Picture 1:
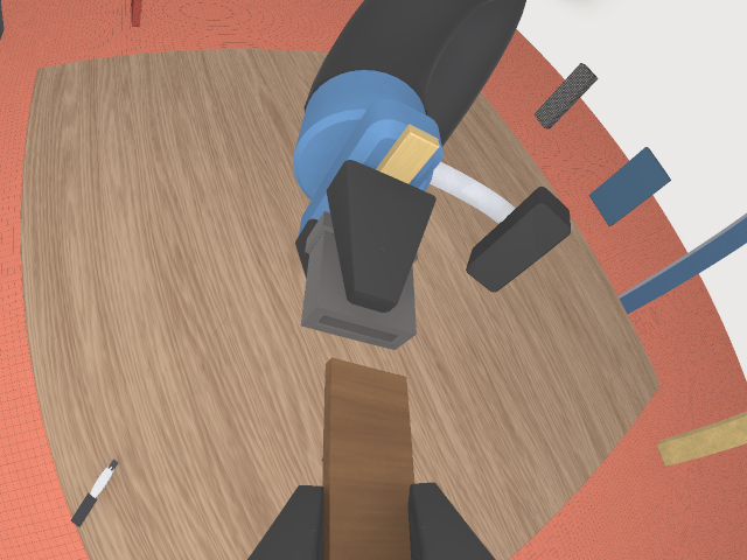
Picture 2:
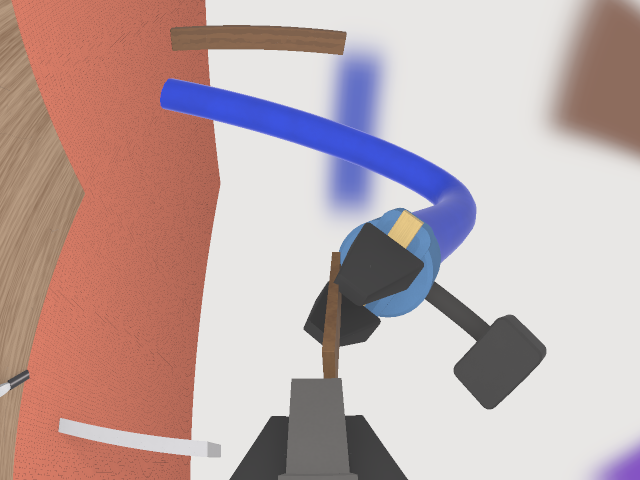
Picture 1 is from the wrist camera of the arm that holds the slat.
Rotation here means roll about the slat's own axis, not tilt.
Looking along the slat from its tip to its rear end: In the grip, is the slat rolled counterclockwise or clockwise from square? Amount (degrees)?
31 degrees counterclockwise

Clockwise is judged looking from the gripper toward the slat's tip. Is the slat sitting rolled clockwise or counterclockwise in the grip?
Clockwise

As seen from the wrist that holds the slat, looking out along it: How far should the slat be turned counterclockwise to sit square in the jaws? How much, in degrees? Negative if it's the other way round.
+31

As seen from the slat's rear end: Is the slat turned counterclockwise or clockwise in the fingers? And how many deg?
31 degrees clockwise
